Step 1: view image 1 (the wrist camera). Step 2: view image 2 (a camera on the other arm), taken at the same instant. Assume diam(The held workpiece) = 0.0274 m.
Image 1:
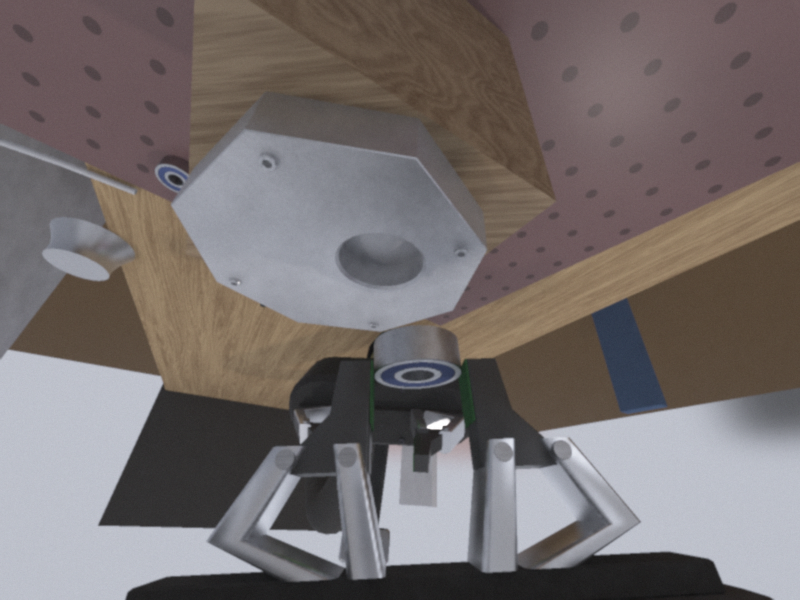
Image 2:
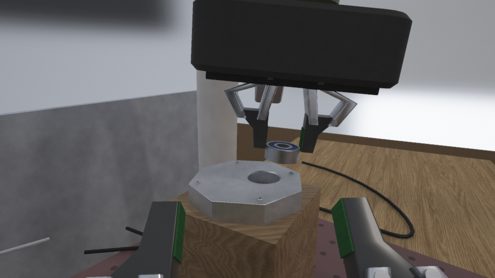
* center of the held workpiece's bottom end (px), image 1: [415, 344]
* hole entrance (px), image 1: [380, 264]
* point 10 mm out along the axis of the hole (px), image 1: [377, 289]
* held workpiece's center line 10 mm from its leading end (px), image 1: [417, 373]
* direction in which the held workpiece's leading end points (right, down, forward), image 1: [-0.03, -0.84, 0.54]
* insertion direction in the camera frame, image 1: [0.05, -0.84, 0.54]
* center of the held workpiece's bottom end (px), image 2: [281, 158]
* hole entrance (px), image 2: [263, 176]
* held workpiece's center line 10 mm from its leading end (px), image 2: [283, 146]
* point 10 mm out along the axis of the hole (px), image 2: [264, 165]
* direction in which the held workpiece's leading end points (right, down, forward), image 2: [-0.09, 0.96, 0.27]
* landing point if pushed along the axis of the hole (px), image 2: [280, 183]
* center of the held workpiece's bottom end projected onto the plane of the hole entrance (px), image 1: [417, 289]

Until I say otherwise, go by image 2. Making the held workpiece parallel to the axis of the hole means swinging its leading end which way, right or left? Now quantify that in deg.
5.1° right

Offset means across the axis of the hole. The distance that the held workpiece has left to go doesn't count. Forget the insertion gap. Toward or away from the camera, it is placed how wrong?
Too much toward the camera

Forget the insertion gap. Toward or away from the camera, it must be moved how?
Away from the camera

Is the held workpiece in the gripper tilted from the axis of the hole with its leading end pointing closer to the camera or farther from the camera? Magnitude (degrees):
0.6° closer

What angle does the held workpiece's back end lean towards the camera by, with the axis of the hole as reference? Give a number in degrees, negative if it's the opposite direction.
-0.6
